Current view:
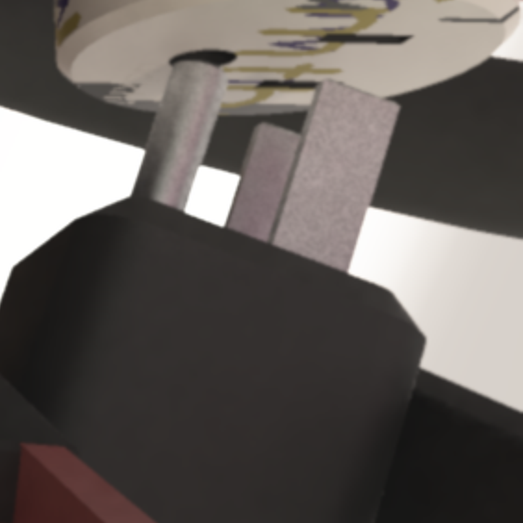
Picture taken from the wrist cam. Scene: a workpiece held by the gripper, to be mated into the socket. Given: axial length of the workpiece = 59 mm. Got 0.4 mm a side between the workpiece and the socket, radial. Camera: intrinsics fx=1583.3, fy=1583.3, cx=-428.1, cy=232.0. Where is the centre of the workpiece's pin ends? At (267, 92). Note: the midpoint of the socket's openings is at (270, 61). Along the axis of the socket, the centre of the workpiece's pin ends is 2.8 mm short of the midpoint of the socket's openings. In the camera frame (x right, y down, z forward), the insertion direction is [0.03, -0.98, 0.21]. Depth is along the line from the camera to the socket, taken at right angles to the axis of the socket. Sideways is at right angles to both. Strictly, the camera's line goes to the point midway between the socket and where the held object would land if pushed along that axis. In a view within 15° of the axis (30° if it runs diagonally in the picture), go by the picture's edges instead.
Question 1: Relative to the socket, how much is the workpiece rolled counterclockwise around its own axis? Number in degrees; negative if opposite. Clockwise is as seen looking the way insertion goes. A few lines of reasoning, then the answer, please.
Across its tip, its midline runs from (176, 59) to (359, 126)
Matched to the socket, that would run from (176, 59) to (359, 126)
So it's rolled about 0°
=> 0
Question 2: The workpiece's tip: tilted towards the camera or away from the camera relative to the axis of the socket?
Away
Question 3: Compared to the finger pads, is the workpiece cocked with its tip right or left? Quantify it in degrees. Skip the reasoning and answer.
Right, 17°
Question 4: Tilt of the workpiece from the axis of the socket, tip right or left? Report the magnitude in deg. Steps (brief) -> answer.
Tip at (267, 92)
30 mm back along its center line: (163, 413)
If it were straight, that would be at (288, 439)
The difference has a component of 122.3 px left
At about 13.01 px/mm, that's 122.3 / 13.01 = 9.4 mm
Its rear end leans asin(9.4 / 30) = 18° that way, so its tip points right
=> Right, 18°
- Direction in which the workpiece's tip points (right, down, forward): [0.37, -0.91, 0.20]
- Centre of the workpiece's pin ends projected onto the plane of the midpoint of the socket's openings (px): (265, 61)
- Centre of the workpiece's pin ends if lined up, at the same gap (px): (272, 92)
